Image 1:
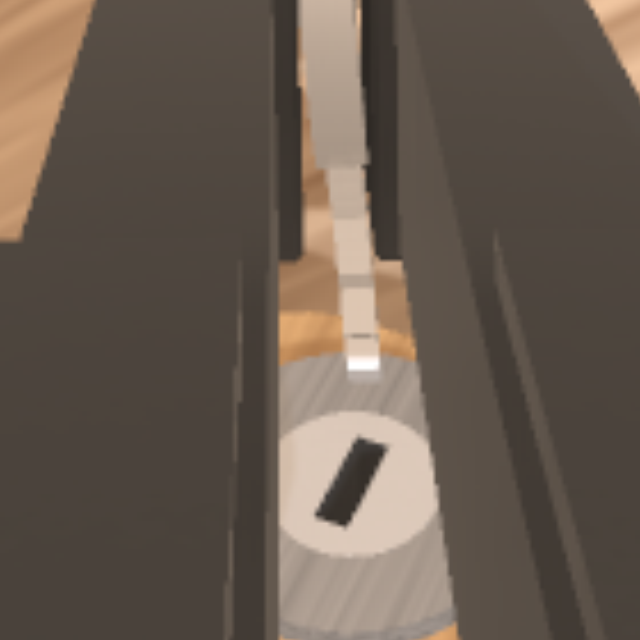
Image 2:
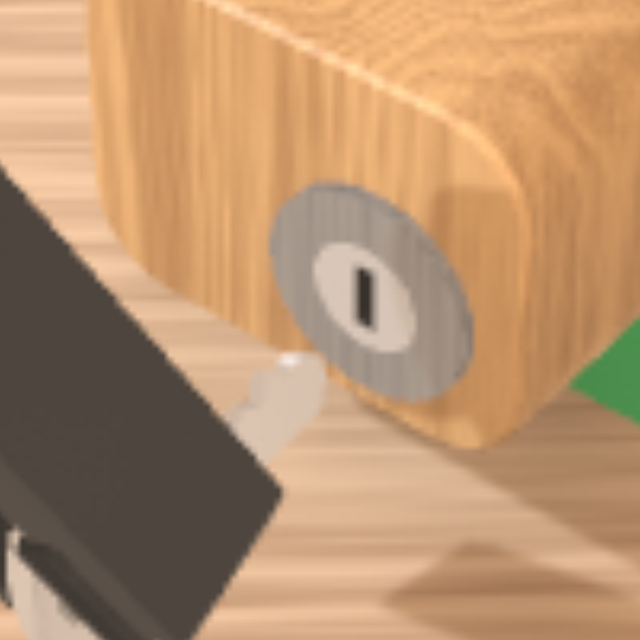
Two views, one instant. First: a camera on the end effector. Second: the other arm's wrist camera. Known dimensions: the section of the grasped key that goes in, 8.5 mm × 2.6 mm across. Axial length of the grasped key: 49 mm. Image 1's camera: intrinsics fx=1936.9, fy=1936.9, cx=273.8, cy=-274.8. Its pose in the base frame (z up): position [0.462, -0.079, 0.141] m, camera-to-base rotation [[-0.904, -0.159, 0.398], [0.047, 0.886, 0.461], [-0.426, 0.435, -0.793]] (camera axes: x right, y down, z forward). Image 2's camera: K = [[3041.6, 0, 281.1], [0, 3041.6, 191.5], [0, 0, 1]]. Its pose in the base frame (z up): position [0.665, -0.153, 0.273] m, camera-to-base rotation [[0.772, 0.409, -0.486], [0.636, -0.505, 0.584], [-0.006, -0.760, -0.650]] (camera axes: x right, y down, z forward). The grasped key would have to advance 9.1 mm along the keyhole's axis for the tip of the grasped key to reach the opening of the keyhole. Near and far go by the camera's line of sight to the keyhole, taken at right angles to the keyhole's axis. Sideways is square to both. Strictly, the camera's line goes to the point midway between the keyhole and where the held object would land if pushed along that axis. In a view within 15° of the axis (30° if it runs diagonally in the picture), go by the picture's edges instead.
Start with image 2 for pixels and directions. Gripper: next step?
Tilt the grasped key's back end 2.5° up in the image, pivoting on its tip. Roll it 25.6° clockwise, as seen from its back end. Move the grasped key 2.0 mm up in the image and 2.8 mm toward the camera. Then slide it straight in.
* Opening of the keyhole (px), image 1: [352, 481]
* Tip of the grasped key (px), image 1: [364, 369]
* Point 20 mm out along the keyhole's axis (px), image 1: [344, 296]
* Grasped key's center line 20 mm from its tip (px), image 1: [346, 172]
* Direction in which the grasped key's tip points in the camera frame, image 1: [0.09, 0.89, 0.44]
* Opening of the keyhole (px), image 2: [364, 297]
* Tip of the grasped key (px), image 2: [314, 363]
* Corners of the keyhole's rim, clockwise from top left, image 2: [354, 263], [375, 274], [374, 332], [354, 321]
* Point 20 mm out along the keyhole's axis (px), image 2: [251, 394]
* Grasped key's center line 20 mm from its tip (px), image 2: [205, 466]
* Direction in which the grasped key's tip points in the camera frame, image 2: [0.60, -0.53, 0.61]
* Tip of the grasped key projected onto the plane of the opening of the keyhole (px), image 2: [365, 320]
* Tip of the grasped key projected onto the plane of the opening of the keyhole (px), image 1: [367, 450]
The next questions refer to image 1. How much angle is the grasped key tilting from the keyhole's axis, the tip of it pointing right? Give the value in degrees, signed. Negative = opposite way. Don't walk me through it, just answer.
+2.6
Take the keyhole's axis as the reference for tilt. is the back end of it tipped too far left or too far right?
left
